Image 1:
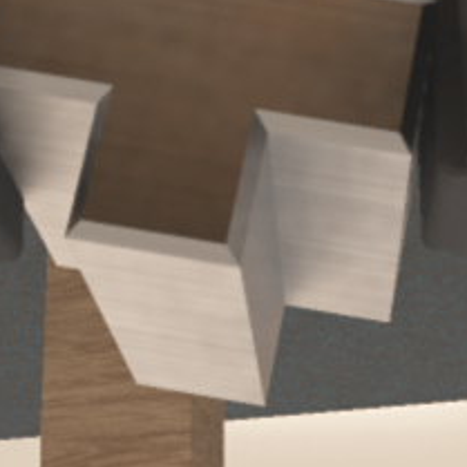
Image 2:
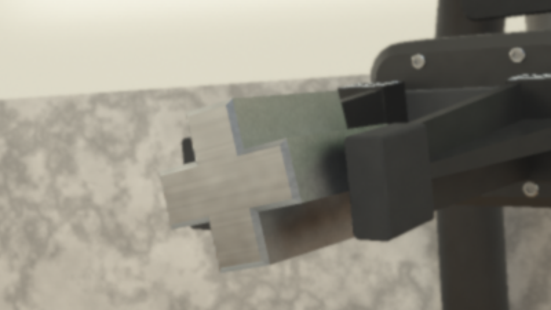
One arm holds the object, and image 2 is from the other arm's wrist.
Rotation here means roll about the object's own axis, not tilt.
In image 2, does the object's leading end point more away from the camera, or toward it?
Toward
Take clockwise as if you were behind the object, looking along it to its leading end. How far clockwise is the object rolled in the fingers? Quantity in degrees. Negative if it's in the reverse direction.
11.7
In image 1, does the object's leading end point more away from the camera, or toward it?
Away
